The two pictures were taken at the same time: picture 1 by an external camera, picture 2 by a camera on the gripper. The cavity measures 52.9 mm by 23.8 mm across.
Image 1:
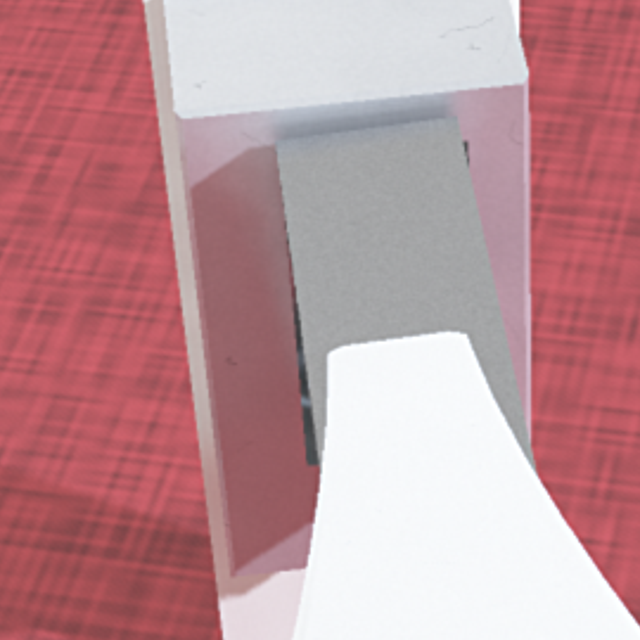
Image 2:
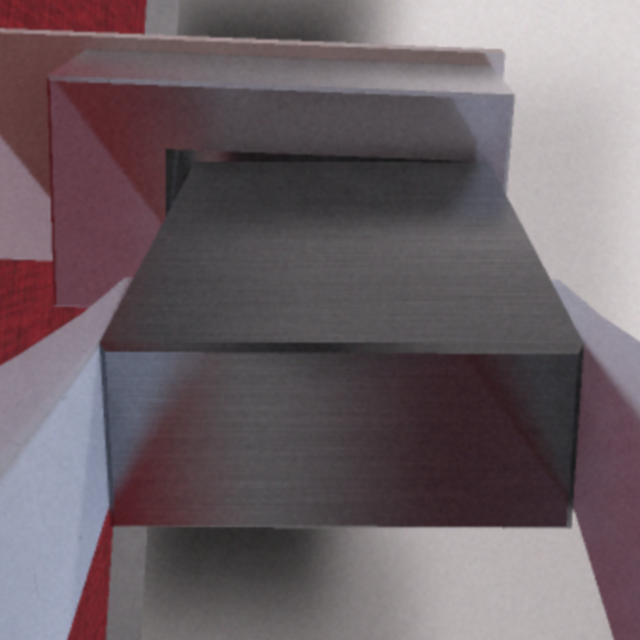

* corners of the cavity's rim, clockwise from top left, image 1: (280, 160), (468, 140), (476, 447), (306, 466)
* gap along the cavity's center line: 1.2 mm
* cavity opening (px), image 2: (311, 217)
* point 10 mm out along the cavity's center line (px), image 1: (392, 361)
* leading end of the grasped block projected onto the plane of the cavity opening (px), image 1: (381, 279)
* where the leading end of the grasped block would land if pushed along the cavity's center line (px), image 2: (342, 218)
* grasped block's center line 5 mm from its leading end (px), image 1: (386, 310)
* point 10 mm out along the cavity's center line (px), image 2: (309, 238)
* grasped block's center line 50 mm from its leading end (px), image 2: (341, 360)
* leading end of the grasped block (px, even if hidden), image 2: (342, 221)
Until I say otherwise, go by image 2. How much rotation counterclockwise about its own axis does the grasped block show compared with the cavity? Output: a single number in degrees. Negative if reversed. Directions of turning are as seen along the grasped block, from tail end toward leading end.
2
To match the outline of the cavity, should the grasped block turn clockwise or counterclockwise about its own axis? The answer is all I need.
clockwise
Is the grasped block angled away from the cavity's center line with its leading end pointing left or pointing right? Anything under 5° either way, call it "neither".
neither
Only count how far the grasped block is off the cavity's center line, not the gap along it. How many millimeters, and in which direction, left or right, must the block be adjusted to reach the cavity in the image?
5.5 mm, left
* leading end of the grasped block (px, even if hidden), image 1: (382, 285)
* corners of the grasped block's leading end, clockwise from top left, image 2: (200, 164), (484, 165), (479, 276), (204, 275)
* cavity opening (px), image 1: (383, 311)
